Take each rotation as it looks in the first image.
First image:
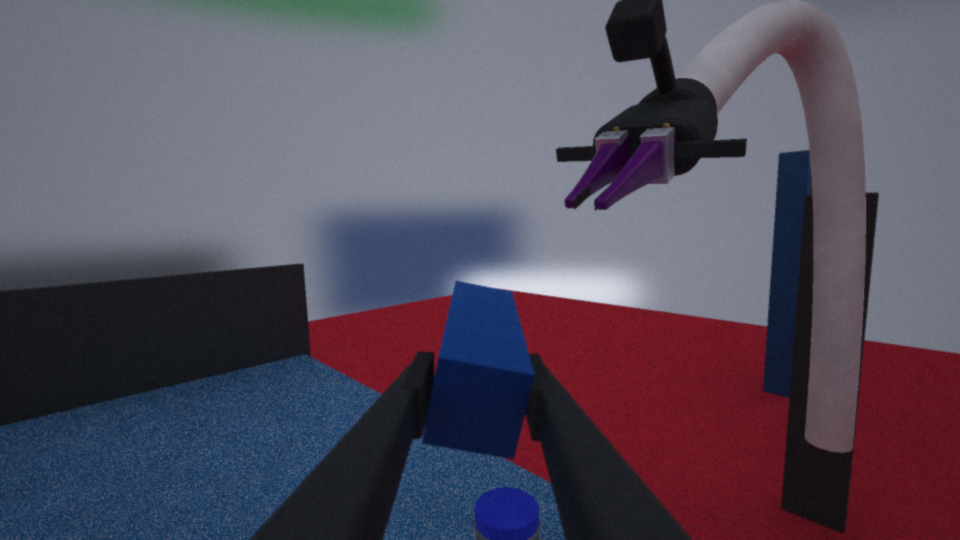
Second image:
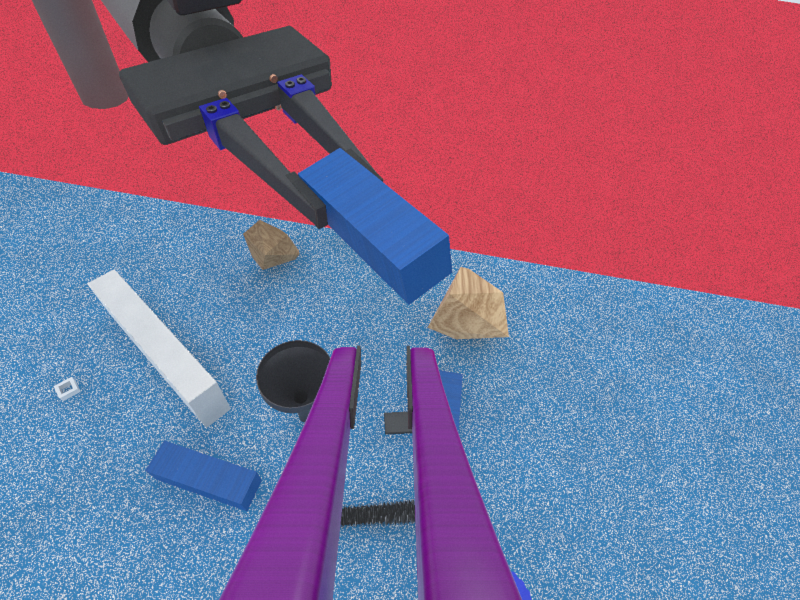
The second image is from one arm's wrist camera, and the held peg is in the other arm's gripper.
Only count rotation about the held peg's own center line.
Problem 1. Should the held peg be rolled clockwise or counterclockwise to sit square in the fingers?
counterclockwise
